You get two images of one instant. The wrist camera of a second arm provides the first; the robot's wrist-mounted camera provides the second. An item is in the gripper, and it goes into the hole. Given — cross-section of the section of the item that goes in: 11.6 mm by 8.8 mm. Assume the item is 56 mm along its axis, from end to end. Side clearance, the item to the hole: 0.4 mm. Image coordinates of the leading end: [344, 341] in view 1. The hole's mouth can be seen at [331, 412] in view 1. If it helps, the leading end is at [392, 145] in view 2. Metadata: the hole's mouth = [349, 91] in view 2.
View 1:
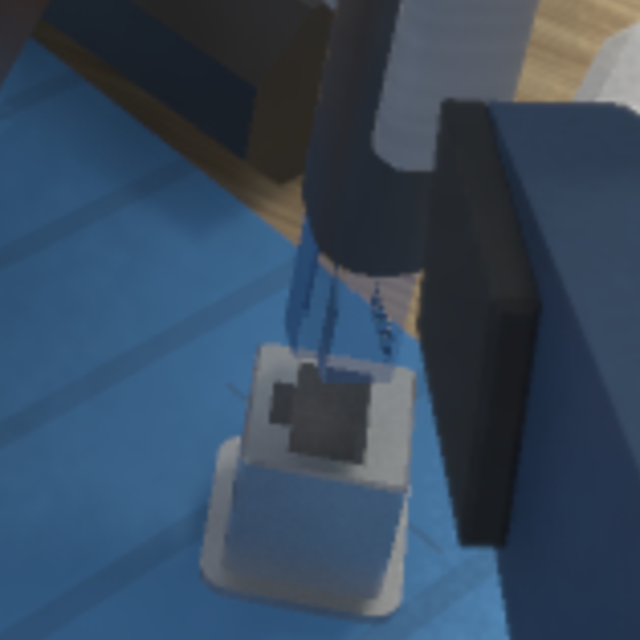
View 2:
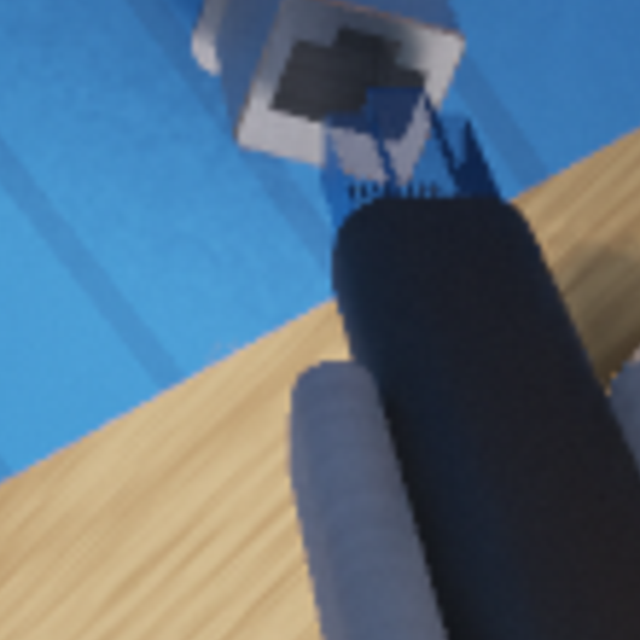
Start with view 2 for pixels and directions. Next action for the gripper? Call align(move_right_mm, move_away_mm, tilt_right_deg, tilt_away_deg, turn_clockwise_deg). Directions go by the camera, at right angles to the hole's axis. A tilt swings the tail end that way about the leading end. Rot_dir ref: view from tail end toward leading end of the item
align(-2.0, -1.4, 0, 0, 16)
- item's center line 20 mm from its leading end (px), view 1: [378, 182]
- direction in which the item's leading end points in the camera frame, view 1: [-0.09, 0.79, 0.60]
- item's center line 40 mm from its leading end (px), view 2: [517, 502]
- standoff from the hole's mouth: 7.3 mm
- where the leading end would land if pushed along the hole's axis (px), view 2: [375, 98]
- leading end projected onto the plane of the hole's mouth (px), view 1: [332, 394]

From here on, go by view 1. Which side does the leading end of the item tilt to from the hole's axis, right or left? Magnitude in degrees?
0°
